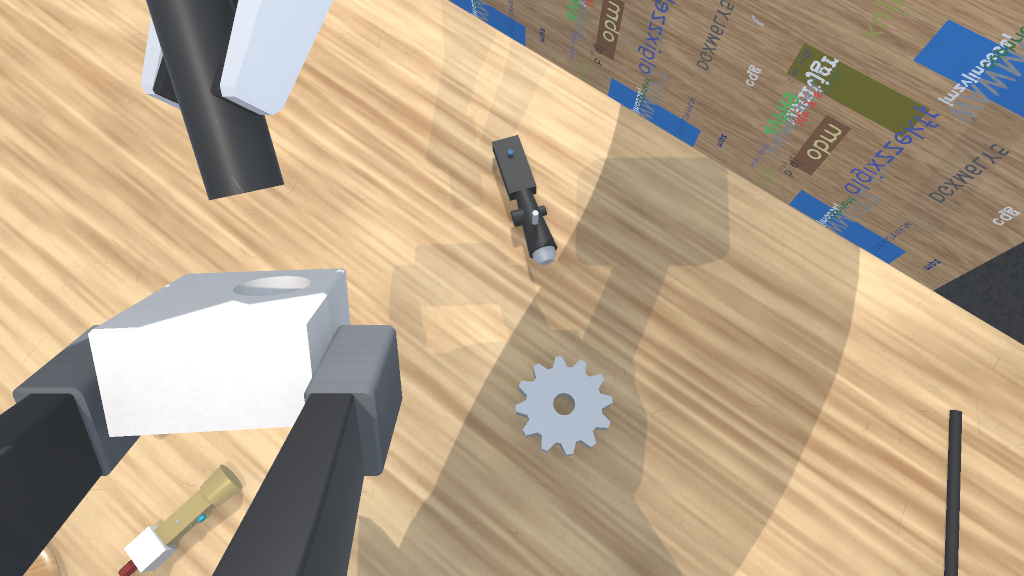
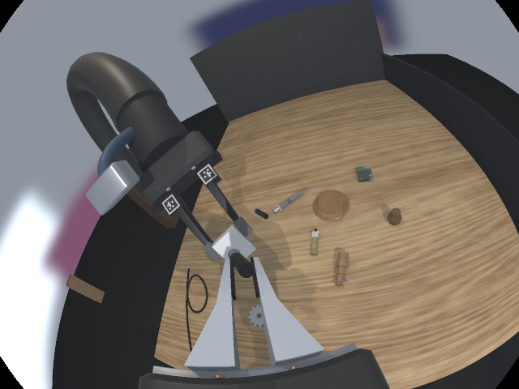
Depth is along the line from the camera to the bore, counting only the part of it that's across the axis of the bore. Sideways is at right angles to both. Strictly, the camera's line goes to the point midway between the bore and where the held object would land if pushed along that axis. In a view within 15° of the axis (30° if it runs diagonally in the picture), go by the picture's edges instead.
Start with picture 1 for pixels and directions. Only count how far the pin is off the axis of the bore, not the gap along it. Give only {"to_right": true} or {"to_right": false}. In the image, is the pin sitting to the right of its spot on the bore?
{"to_right": false}
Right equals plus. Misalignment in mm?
-2 mm
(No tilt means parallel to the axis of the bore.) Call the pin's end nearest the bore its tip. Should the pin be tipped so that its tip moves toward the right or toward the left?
Its tip should move toward the left.
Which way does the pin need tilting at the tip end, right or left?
Left
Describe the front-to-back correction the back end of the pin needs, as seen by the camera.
Leaning toward the camera
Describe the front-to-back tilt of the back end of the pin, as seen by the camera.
Leaning away from the camera
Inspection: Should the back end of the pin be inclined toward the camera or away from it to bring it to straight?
The back end should be inclined 6.3° toward the camera.
